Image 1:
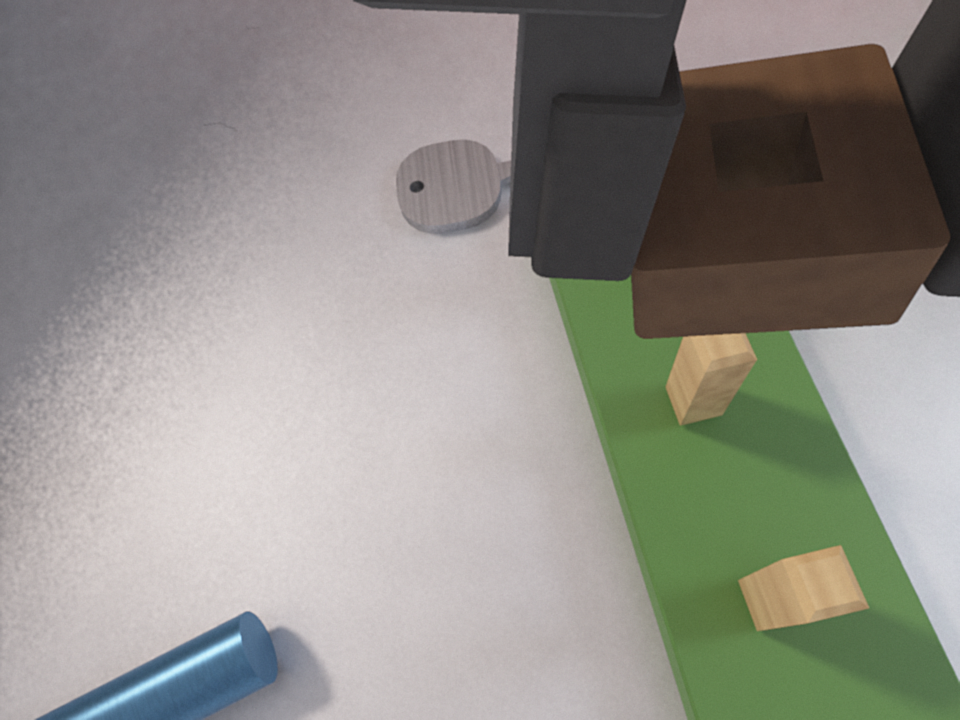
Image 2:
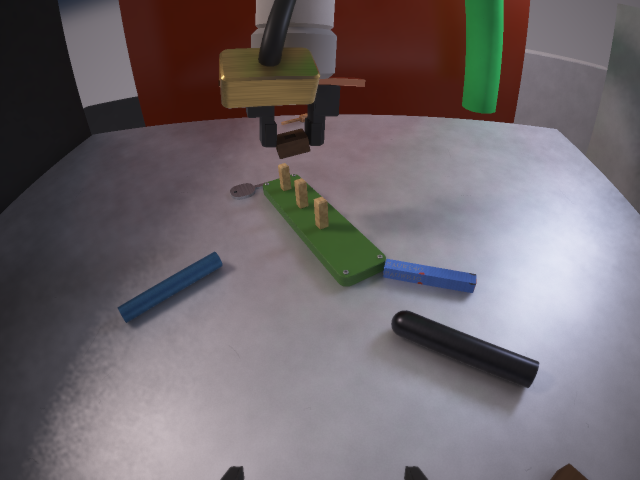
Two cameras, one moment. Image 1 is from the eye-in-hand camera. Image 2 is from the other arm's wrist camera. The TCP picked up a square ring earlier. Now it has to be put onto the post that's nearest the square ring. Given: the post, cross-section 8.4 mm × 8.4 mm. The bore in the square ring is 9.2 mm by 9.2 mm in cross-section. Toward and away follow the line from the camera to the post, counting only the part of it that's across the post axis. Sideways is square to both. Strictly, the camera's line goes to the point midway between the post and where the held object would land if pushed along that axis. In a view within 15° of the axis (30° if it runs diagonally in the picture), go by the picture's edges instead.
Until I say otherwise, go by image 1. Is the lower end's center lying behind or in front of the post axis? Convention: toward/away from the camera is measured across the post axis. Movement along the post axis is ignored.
in front
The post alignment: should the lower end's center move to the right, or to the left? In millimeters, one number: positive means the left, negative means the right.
-2.7
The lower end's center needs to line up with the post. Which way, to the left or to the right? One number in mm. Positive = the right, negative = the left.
2.7
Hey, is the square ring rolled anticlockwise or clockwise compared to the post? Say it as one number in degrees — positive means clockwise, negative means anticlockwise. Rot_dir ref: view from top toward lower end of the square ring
15
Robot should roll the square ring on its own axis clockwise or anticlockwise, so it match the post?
anticlockwise
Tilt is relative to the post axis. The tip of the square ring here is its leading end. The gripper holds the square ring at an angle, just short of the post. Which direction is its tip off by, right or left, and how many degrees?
Right, 7 degrees
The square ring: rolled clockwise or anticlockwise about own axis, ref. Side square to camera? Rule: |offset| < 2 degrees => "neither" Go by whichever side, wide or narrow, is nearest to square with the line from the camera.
anticlockwise
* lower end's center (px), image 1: [746, 234]
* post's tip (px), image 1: [722, 339]
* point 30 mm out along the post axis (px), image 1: [776, 227]
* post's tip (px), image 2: [300, 180]
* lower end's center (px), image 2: [292, 150]
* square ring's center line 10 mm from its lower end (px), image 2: [290, 139]
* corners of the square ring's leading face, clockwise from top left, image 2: [276, 148], [304, 141], [311, 151], [280, 159]
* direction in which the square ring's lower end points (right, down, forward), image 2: [0.16, 0.79, 0.59]
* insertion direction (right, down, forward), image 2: [0.04, 0.78, 0.63]
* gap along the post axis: 32.2 mm
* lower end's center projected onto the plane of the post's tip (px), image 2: [296, 182]
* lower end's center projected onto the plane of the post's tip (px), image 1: [697, 353]
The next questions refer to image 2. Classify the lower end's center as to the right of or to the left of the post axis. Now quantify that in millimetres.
3.8 mm left
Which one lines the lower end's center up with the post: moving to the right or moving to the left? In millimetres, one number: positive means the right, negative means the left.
3.8
